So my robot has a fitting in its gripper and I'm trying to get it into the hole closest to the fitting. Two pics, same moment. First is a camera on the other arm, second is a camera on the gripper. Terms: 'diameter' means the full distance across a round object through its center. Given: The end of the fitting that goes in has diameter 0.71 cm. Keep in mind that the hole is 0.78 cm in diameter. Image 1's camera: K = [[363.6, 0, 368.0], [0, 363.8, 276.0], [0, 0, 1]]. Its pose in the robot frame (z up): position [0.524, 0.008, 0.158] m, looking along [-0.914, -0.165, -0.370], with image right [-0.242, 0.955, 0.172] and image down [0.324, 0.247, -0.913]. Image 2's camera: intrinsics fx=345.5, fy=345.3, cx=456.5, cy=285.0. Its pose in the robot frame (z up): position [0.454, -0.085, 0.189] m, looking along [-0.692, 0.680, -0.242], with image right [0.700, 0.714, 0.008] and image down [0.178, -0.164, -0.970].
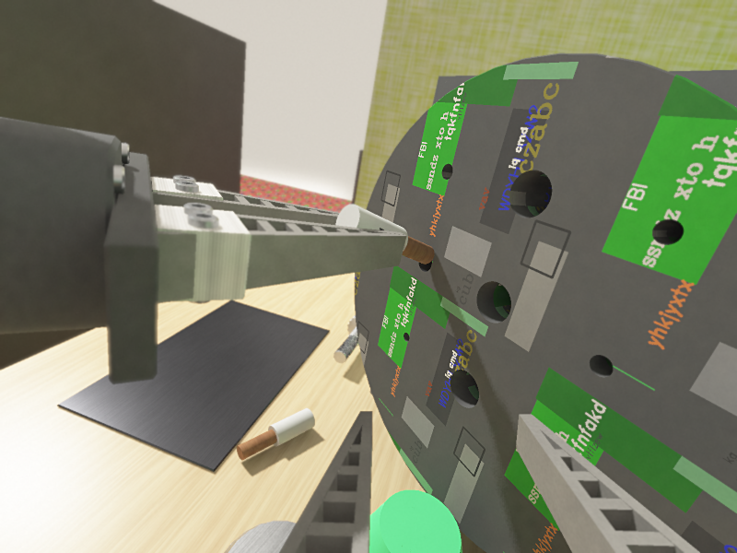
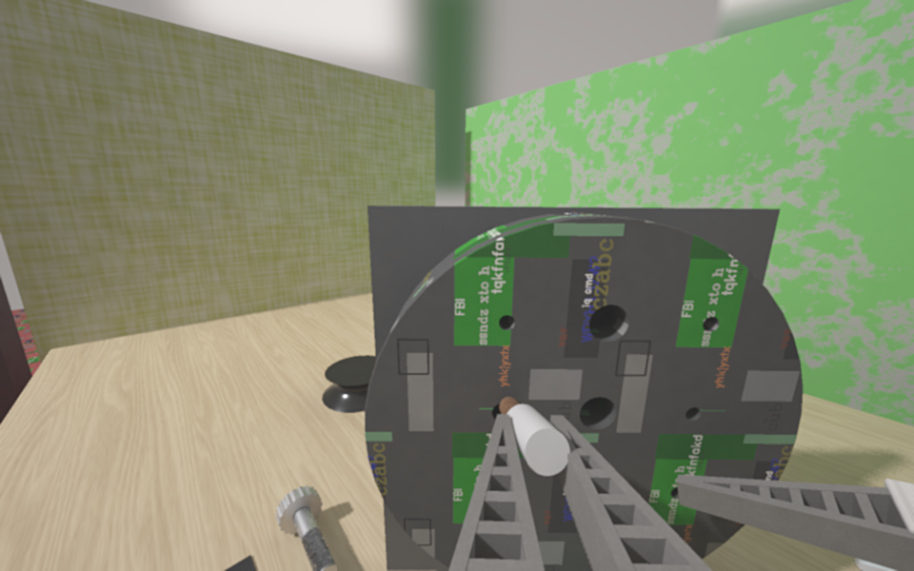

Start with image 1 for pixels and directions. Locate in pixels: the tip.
(427, 255)
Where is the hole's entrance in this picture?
(425, 261)
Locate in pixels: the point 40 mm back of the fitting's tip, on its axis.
(349, 221)
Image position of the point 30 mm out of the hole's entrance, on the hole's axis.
(359, 265)
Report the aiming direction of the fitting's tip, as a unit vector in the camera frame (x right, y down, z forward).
[0.70, 0.21, 0.68]
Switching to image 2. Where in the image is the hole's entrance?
(502, 412)
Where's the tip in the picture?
(509, 406)
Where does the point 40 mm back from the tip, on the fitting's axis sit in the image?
(546, 450)
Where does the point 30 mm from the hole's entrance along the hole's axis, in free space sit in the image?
(516, 477)
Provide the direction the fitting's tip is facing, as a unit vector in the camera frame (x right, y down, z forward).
[-0.07, 0.09, 0.99]
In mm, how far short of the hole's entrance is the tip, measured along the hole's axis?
1.7 mm
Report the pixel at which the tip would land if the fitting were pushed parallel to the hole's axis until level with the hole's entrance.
(508, 403)
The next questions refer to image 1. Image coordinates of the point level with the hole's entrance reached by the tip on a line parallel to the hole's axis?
(430, 255)
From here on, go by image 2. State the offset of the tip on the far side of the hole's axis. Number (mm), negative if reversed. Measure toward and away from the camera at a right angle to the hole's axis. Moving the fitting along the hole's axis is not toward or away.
-3.0
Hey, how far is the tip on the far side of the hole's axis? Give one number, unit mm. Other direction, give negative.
-3.0
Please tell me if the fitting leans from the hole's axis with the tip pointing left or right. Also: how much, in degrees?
Left, 8°
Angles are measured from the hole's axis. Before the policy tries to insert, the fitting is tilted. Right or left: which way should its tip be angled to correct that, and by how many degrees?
Right, 8 degrees
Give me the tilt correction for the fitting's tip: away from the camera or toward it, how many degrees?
Toward the camera, 18°
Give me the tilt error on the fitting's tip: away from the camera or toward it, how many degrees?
Away from the camera, 18°
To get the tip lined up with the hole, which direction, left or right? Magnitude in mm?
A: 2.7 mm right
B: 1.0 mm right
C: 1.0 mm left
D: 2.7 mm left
D
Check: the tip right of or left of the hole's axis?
Right
